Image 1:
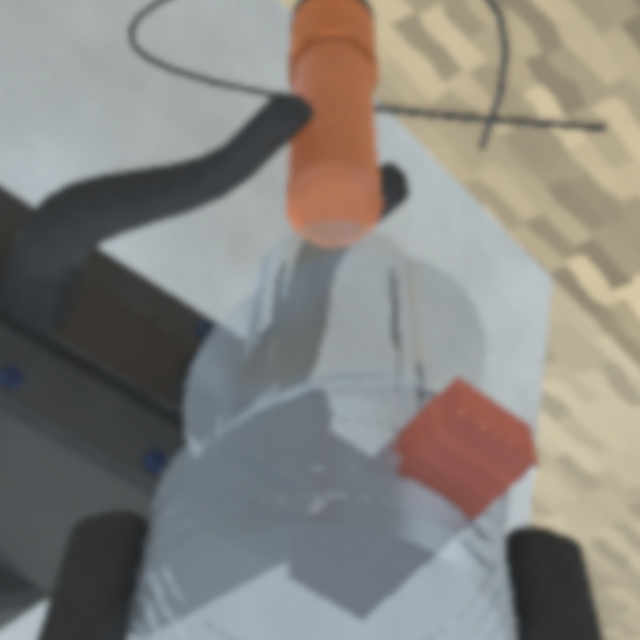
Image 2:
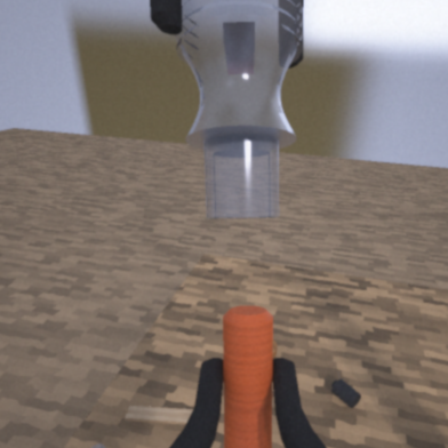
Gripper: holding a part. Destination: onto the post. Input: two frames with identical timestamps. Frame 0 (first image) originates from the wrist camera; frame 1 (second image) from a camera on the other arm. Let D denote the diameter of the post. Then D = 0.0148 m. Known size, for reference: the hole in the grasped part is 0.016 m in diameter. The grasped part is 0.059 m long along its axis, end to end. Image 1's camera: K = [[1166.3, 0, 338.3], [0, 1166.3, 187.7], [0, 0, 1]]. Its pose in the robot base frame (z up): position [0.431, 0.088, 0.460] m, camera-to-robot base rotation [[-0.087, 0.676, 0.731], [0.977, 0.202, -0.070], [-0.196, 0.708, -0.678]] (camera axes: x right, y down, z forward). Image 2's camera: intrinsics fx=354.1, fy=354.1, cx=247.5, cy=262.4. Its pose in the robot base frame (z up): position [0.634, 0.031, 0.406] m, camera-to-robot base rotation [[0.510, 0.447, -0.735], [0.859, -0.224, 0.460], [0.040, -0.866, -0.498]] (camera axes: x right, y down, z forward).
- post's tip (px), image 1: (333, 211)
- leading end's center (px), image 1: (336, 290)
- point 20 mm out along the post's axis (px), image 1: (333, 280)
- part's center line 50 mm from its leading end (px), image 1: (325, 579)
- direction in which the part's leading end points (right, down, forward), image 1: [0.02, -0.45, 0.89]
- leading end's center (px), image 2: (242, 217)
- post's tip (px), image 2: (248, 310)
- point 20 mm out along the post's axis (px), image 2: (248, 242)
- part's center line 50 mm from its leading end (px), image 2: (239, 31)
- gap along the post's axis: 0.0270 m
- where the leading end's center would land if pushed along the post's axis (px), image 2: (243, 308)
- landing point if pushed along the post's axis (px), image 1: (335, 195)
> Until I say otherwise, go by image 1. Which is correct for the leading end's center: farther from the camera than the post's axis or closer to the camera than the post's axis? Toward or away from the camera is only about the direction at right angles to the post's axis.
closer
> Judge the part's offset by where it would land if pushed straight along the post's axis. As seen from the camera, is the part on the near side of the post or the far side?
near
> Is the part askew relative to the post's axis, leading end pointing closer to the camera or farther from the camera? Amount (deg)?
0°
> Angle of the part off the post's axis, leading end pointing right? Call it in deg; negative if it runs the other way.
1
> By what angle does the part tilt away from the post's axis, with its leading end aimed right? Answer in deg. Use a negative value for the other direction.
1
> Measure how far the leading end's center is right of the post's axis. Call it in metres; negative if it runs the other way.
0.0003
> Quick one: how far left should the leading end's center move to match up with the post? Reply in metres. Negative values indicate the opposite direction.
0.0003
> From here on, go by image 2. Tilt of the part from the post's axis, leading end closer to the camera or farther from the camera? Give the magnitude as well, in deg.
farther, 1°
